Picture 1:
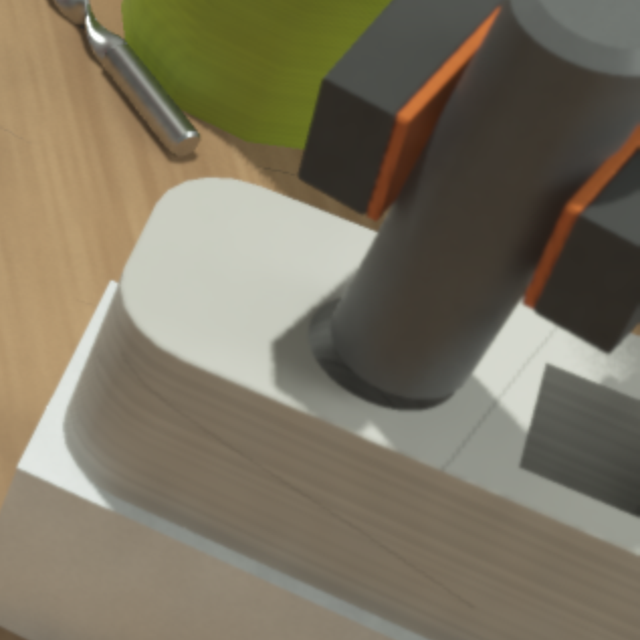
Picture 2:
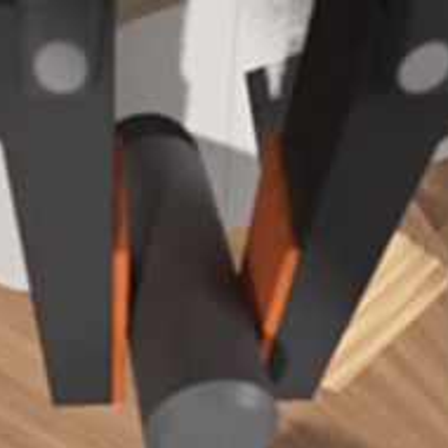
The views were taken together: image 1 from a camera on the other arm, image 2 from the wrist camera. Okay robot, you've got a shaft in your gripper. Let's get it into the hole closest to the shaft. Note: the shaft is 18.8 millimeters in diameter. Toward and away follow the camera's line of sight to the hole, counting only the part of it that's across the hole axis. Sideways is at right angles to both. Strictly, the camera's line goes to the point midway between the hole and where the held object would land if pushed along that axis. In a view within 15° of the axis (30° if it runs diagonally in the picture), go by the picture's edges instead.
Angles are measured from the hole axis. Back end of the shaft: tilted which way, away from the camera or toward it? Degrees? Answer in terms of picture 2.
Away from the camera, 3°

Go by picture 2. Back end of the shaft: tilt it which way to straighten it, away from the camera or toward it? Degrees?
Toward the camera, 3°

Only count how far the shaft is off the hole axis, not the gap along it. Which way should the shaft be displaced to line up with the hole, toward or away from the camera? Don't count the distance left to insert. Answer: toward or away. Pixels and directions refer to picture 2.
toward

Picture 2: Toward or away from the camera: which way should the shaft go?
Toward the camera

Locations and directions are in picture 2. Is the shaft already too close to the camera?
No

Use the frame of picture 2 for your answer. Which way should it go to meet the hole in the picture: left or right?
Left

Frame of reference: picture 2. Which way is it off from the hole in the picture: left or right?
Right
